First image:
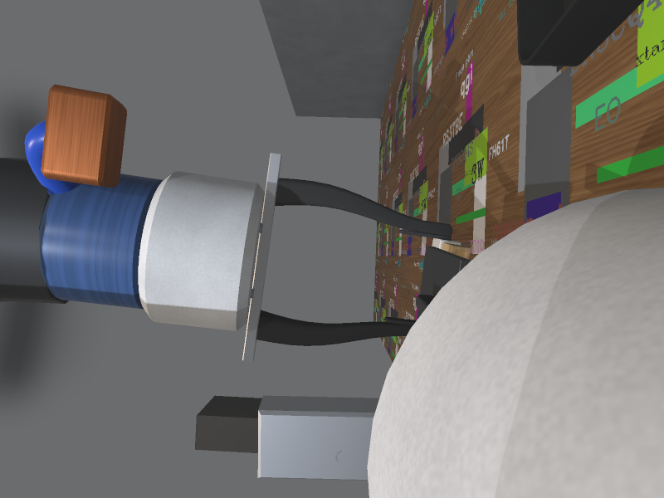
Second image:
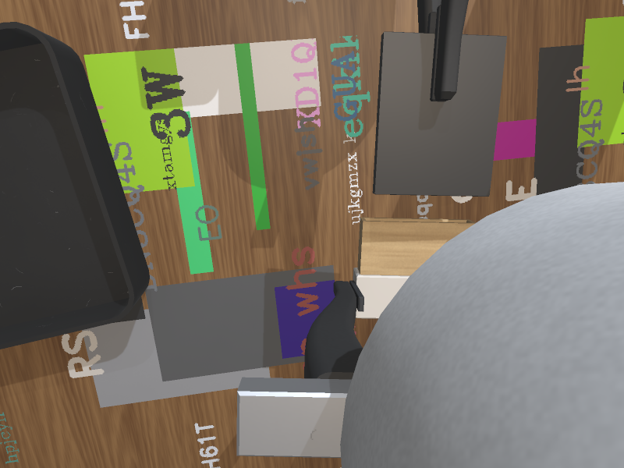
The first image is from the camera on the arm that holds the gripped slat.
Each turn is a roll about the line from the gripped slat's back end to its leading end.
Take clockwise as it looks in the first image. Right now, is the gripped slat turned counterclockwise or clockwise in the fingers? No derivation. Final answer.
clockwise

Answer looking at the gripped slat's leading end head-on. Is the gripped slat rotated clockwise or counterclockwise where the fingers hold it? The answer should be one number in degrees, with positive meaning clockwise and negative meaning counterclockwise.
-5
